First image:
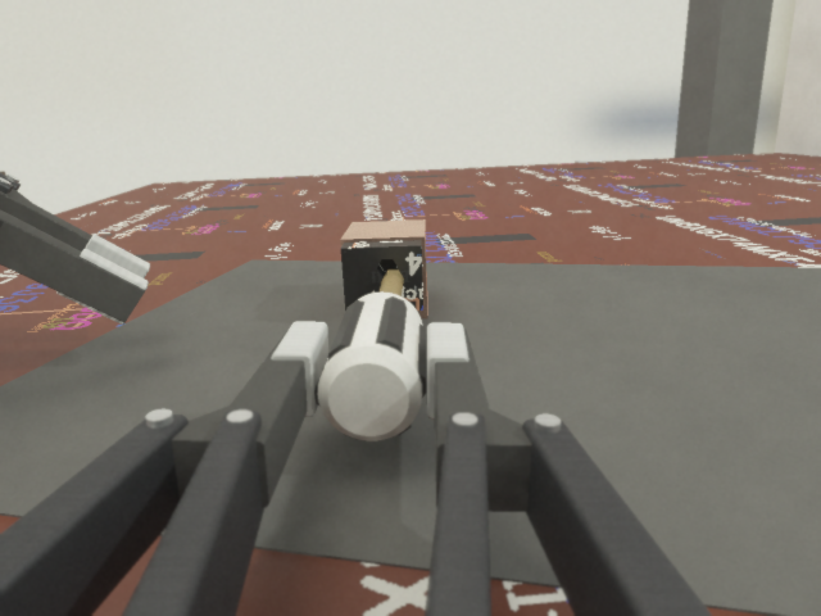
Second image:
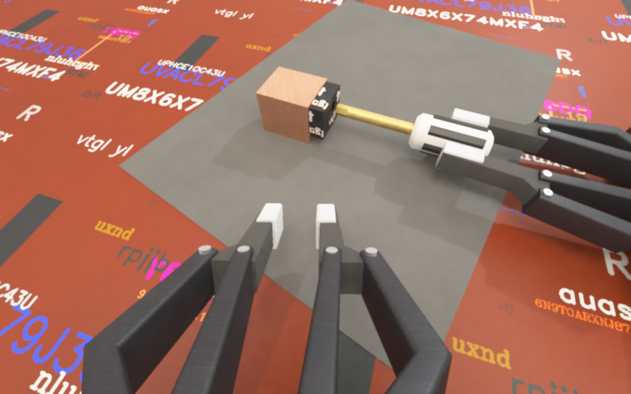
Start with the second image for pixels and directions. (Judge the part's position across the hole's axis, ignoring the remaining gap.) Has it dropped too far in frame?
Yes
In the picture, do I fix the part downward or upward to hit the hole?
Fix it upward in the picture.
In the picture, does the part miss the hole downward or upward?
It misses downward in the picture.
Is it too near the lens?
No
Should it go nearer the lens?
Yes
